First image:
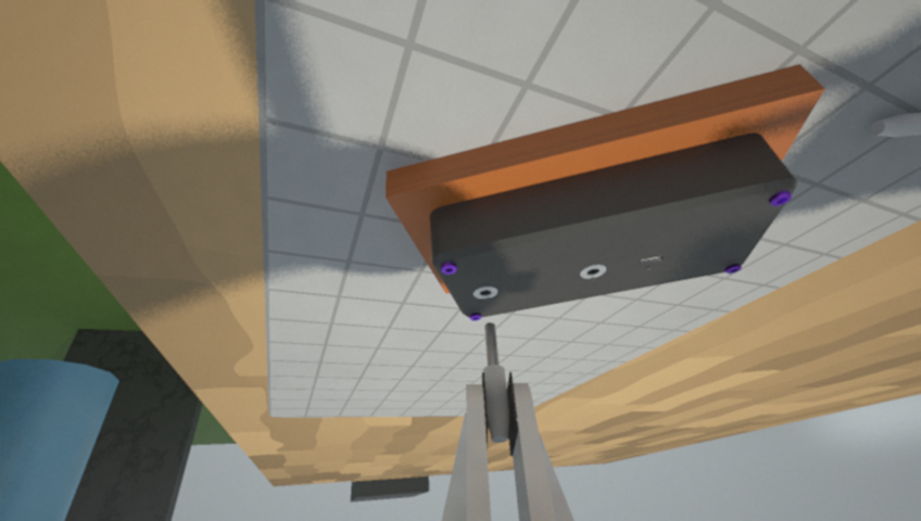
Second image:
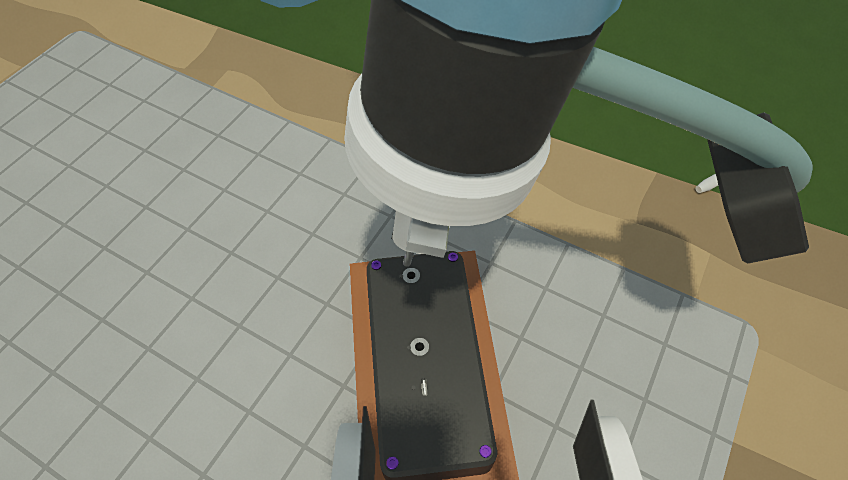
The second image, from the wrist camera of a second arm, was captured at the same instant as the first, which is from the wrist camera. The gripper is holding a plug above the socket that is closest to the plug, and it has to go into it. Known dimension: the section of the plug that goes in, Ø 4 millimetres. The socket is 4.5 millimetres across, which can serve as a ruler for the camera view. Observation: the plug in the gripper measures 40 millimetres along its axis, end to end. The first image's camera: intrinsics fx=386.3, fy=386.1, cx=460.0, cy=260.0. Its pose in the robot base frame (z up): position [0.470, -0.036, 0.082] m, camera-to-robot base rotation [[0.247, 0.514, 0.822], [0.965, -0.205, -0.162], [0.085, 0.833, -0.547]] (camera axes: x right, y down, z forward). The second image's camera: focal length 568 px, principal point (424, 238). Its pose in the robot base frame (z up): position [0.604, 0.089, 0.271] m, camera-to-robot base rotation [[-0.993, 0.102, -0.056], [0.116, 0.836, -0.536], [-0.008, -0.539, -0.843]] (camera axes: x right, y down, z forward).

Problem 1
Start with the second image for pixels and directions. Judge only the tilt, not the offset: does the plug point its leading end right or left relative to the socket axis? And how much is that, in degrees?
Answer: 11° left
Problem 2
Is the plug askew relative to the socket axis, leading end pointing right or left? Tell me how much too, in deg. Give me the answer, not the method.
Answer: 11° left
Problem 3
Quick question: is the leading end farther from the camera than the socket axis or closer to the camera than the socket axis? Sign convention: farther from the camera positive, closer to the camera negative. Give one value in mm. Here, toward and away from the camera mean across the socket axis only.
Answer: 0.2
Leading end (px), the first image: (489, 324)
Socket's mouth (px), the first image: (485, 292)
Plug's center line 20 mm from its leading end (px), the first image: (494, 376)
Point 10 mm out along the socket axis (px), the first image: (488, 317)
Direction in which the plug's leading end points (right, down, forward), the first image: [-0.02, -0.72, 0.70]
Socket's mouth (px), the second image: (411, 275)
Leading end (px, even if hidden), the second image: (406, 263)
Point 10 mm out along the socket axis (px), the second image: (410, 265)
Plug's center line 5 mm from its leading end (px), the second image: (408, 258)
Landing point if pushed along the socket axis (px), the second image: (407, 275)
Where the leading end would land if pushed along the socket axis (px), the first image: (485, 295)
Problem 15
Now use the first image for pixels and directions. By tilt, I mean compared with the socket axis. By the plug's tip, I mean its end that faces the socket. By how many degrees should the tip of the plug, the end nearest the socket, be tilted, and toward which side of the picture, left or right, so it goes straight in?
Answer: 2° to the left
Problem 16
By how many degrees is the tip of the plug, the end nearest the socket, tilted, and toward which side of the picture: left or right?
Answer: 2° to the right
